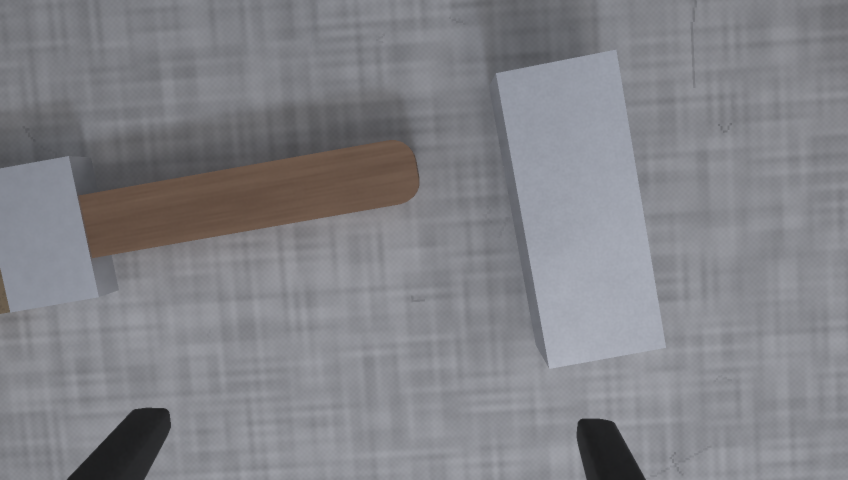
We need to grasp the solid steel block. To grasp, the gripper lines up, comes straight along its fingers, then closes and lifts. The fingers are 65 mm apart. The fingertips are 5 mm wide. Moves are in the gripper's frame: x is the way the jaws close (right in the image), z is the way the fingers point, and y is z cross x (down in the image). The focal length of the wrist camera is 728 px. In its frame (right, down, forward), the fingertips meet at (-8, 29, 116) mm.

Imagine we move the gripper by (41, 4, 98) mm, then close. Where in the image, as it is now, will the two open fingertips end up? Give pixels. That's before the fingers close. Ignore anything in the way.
(433, 238) and (660, 242)

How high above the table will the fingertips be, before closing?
6 mm

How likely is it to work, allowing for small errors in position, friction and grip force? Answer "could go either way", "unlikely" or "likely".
likely

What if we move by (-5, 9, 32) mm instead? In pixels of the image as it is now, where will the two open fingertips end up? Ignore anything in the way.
(203, 366) and (519, 374)

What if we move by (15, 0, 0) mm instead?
(263, 421) and (671, 431)
